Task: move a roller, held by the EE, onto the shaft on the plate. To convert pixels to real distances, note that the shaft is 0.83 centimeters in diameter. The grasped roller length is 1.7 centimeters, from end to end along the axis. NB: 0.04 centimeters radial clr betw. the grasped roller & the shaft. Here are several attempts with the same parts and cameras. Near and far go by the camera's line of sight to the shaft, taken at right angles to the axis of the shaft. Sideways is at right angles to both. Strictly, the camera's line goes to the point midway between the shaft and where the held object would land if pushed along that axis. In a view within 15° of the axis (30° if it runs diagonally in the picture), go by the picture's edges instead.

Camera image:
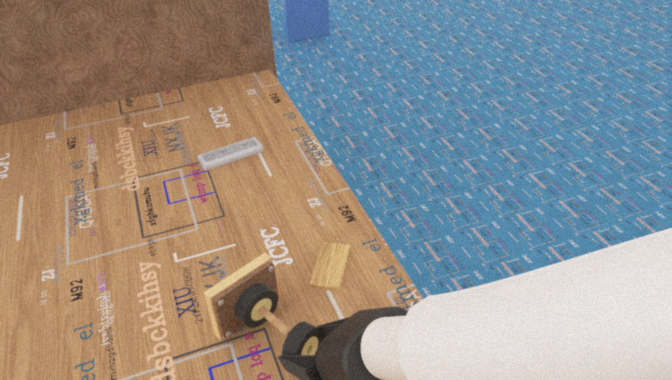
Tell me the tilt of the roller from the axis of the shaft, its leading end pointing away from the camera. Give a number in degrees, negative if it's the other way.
0
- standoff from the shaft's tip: 13.7 mm

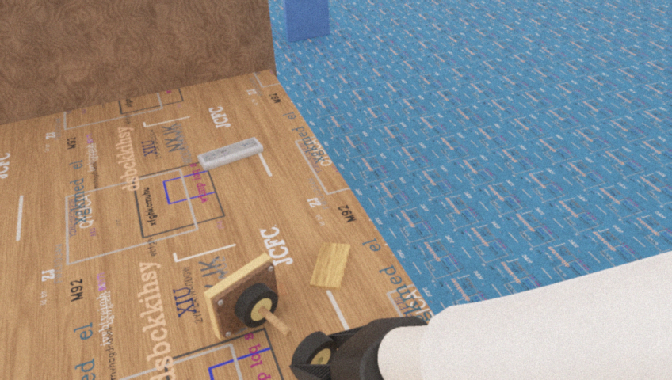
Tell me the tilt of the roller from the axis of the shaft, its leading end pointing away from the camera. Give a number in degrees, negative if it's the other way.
0
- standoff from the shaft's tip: 29.2 mm

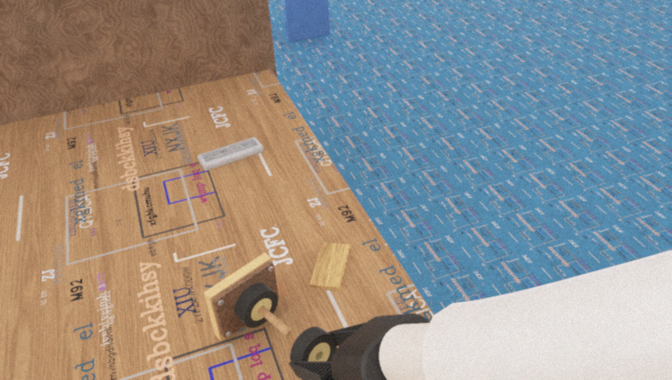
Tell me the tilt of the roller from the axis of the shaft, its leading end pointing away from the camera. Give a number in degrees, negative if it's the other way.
11
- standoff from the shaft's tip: 29.0 mm

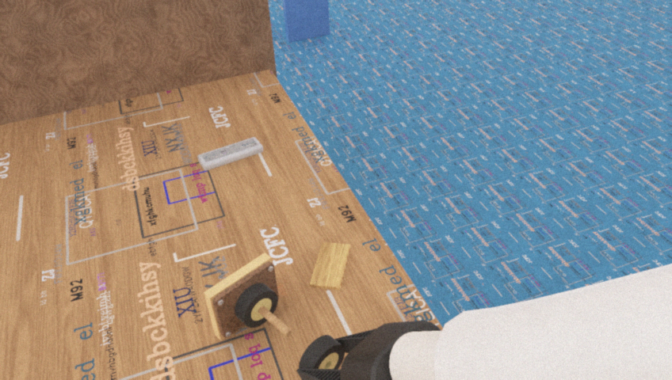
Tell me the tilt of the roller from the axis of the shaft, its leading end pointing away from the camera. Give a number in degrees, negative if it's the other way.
0
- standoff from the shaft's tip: 40.2 mm

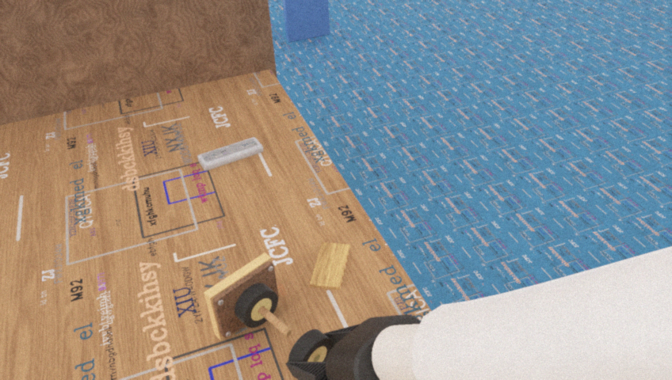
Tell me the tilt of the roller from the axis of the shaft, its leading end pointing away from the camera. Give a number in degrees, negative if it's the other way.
-1
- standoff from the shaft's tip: 23.3 mm

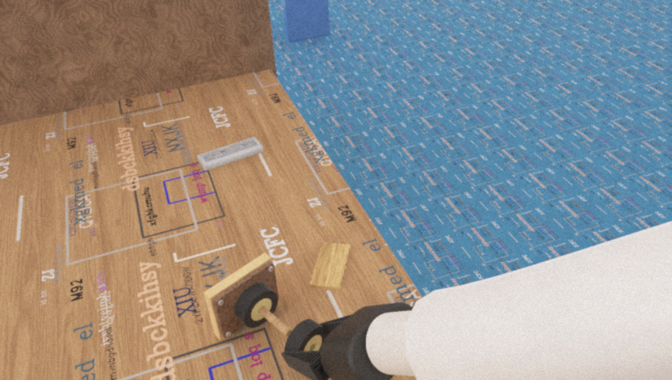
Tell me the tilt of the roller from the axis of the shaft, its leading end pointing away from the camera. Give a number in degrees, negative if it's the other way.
0
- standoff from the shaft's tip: 13.3 mm

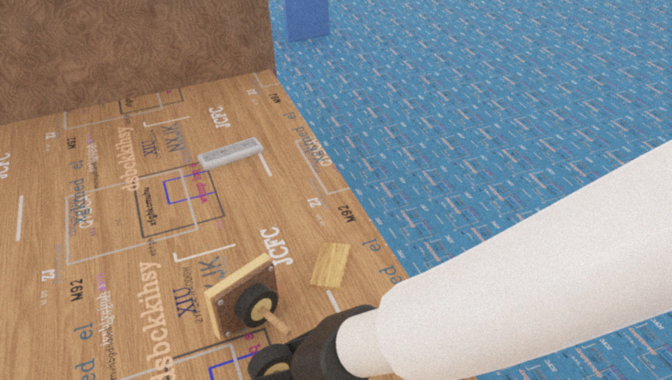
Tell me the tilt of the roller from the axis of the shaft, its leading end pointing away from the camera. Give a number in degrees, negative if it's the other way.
5
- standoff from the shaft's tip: 7.7 mm
